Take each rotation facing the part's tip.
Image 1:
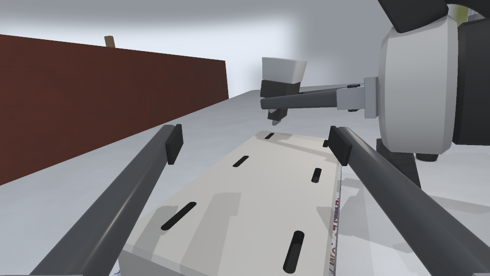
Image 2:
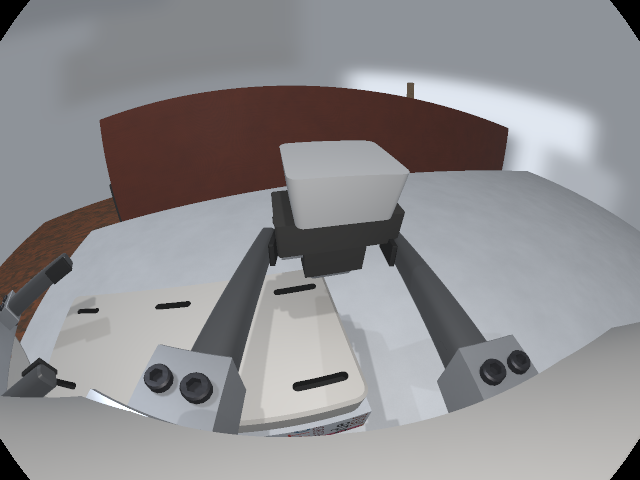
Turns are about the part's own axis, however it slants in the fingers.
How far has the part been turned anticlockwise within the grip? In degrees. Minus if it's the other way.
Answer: -12
